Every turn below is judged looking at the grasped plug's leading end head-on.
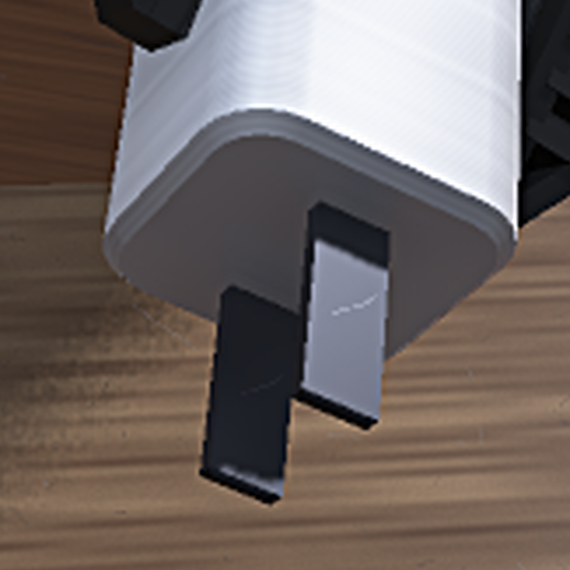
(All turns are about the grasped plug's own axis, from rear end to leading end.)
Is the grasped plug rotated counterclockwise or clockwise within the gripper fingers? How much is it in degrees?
6° counterclockwise
